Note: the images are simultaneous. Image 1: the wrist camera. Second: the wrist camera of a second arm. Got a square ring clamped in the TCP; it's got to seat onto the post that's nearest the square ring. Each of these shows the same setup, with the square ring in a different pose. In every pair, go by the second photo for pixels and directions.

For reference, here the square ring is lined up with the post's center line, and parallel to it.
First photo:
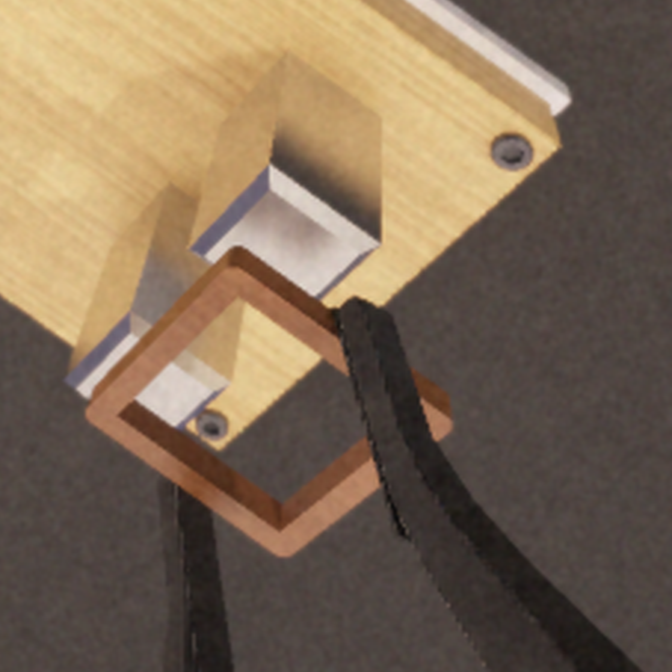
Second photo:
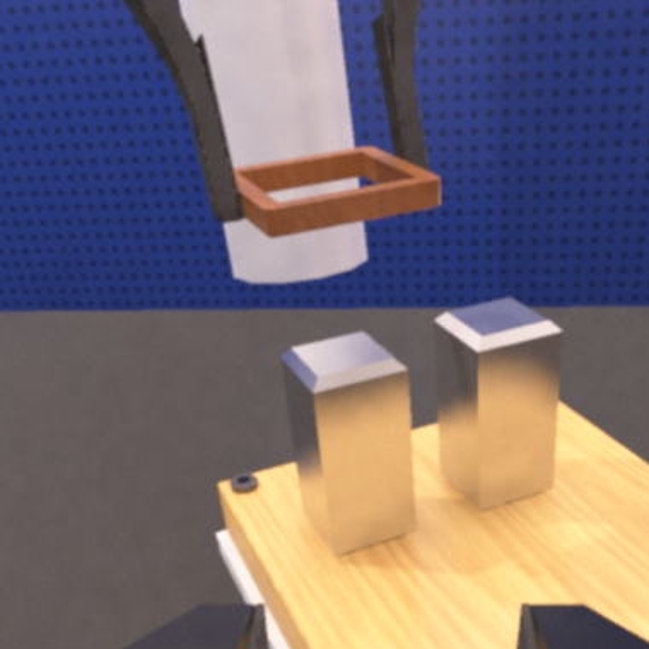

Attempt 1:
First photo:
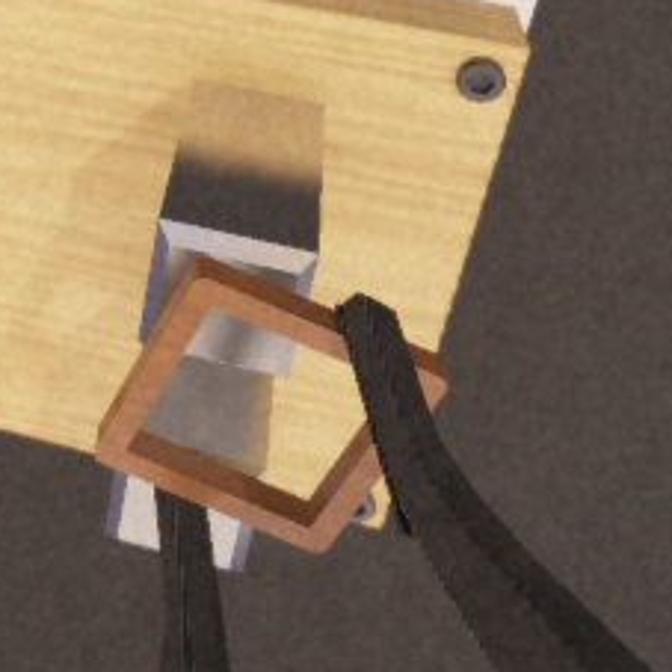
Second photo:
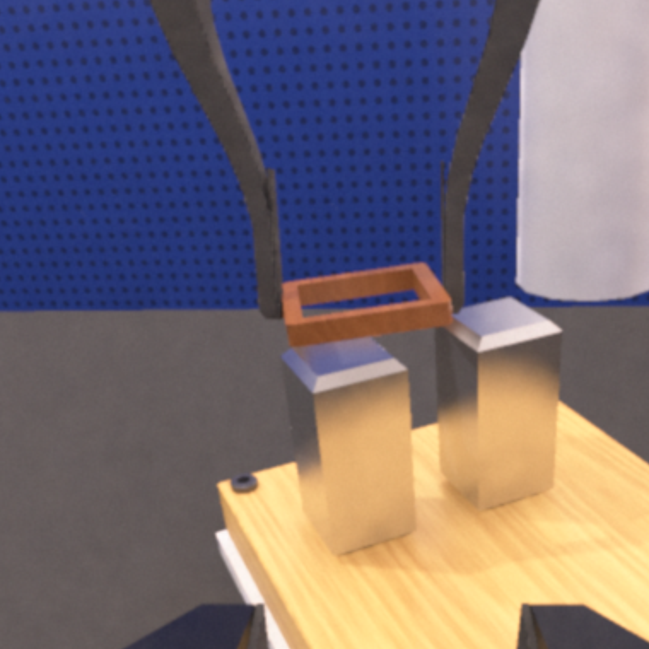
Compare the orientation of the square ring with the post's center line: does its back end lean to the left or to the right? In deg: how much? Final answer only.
2° left

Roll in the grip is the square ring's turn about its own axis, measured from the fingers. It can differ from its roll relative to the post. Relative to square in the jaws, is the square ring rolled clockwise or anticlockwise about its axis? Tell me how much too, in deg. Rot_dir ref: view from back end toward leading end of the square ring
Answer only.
11° anticlockwise

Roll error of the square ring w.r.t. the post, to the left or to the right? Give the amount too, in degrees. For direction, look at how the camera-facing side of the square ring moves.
16° left

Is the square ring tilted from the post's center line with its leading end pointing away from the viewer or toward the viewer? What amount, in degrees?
5° toward

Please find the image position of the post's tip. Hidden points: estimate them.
(341, 353)

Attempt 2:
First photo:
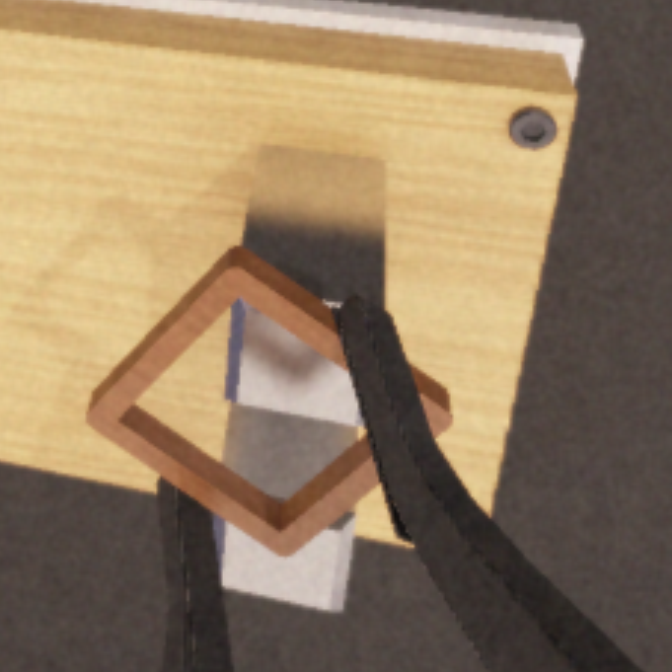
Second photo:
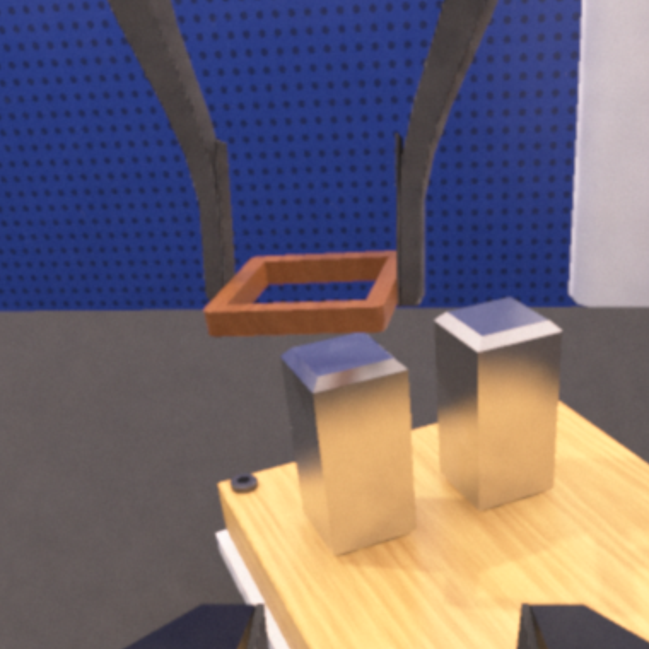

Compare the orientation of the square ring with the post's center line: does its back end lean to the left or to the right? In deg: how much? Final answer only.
1° left

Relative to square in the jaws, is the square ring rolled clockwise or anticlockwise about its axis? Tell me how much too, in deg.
0°

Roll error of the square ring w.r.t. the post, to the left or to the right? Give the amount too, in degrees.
33° left

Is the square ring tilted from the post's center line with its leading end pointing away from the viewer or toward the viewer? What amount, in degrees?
2° toward

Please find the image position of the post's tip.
(341, 353)
